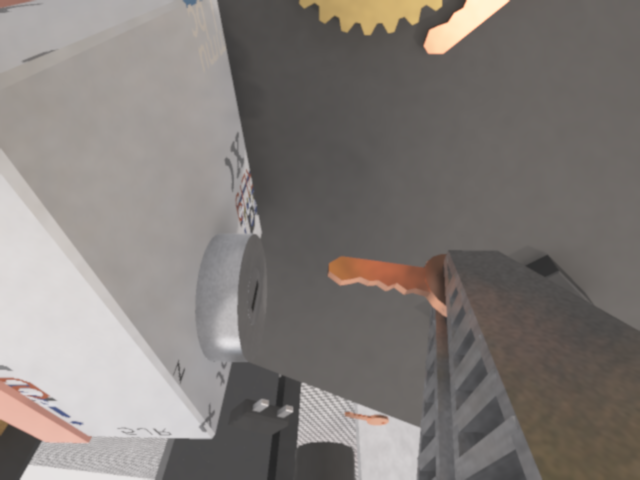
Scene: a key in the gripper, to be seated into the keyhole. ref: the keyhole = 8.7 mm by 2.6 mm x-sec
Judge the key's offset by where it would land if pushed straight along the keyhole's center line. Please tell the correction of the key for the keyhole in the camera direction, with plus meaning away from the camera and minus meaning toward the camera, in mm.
+3 mm
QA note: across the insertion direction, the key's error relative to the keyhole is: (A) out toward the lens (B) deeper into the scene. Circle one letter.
A
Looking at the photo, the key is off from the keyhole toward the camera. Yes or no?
Yes
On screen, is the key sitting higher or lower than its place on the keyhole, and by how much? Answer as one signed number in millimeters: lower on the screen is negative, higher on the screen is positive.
+6 mm
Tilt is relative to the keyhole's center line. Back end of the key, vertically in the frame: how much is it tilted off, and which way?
7°, down
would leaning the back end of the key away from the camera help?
no
